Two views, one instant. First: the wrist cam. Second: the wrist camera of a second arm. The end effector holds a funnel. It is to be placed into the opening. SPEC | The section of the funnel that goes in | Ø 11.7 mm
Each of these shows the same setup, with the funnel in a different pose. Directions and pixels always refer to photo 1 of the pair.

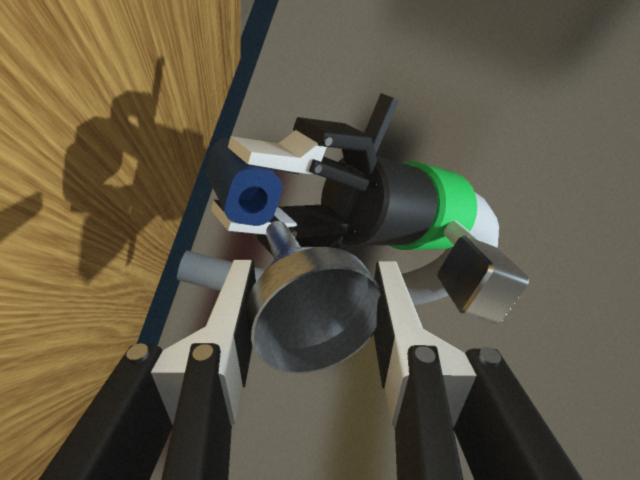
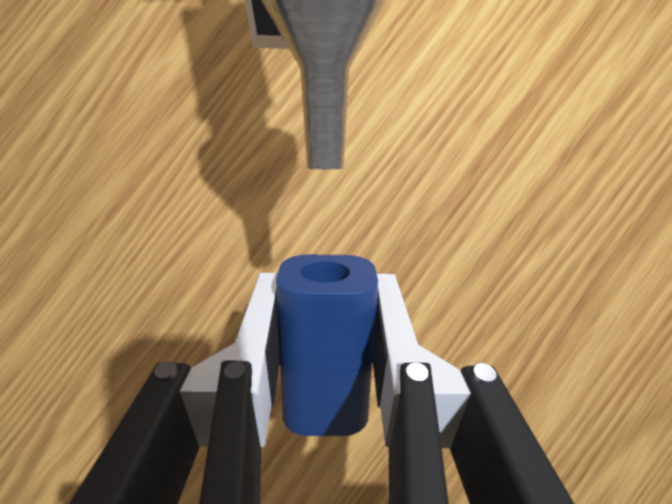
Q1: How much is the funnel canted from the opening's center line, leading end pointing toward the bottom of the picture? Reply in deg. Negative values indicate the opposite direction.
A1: +1.2
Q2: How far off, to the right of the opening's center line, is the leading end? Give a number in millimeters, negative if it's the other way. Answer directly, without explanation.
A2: +1.8
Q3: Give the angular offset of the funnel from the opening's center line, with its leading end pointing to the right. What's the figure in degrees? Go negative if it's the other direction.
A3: +5.4
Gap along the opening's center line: 29.8 mm

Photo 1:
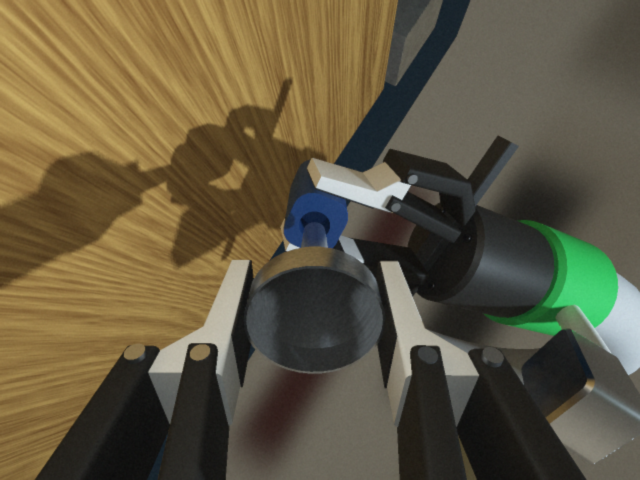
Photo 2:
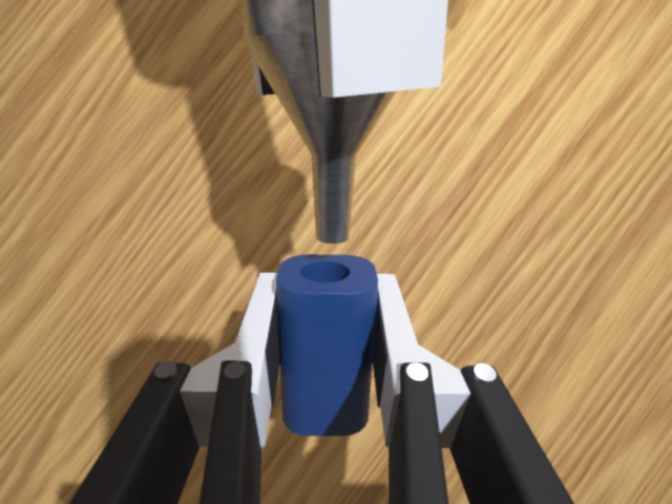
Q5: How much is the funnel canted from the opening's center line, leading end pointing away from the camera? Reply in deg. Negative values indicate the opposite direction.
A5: -0.2
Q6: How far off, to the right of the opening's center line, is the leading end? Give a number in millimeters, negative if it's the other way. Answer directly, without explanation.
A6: 0.0
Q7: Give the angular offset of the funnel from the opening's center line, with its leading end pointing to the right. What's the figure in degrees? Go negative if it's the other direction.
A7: -0.2
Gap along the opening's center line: 10.0 mm

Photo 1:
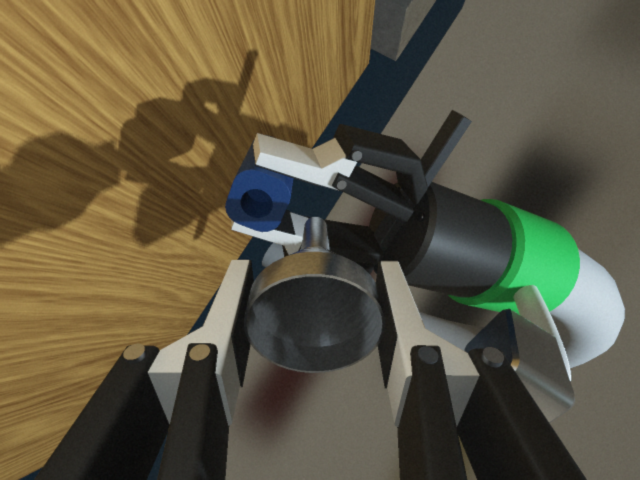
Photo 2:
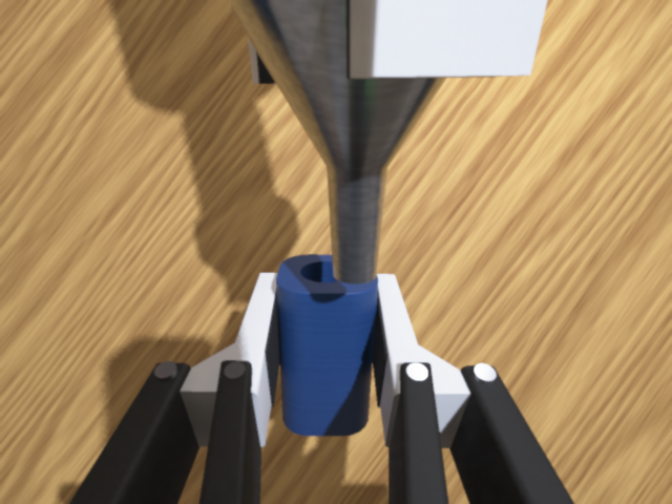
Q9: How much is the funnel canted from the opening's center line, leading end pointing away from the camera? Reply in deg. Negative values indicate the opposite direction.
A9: -1.2
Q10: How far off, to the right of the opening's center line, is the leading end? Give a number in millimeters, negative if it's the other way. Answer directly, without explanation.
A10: +26.7
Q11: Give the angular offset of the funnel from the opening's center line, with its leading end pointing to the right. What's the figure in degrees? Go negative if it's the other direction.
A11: -0.2
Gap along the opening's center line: 11.7 mm

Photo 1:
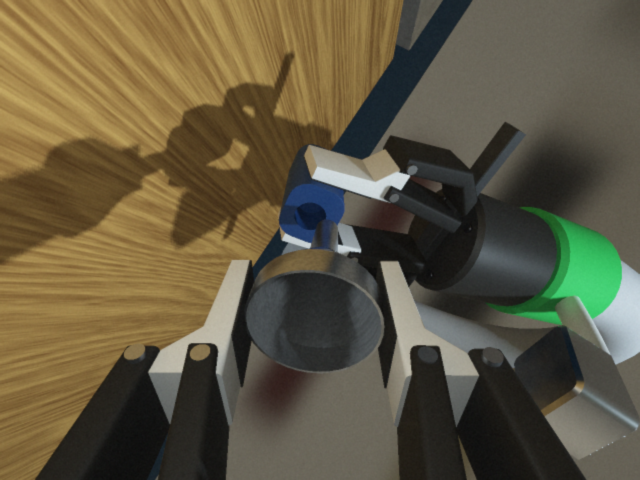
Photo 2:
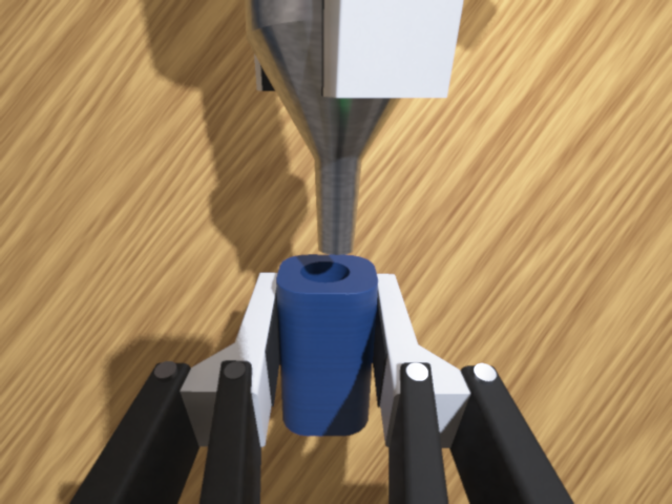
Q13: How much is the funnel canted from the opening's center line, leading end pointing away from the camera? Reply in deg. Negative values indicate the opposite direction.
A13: +2.2
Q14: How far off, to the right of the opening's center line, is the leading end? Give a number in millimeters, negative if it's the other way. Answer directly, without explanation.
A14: +7.6
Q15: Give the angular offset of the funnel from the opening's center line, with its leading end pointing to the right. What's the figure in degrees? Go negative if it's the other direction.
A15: +4.3
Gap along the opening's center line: 9.7 mm
